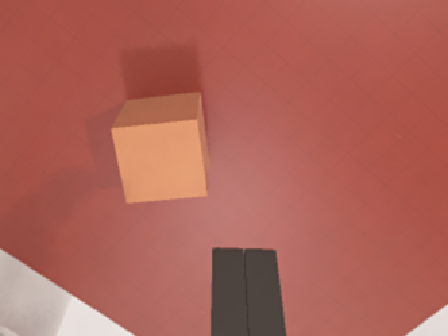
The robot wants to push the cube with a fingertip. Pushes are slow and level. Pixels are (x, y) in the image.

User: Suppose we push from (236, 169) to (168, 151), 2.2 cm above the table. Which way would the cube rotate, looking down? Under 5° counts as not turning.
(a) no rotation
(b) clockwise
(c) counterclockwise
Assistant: b
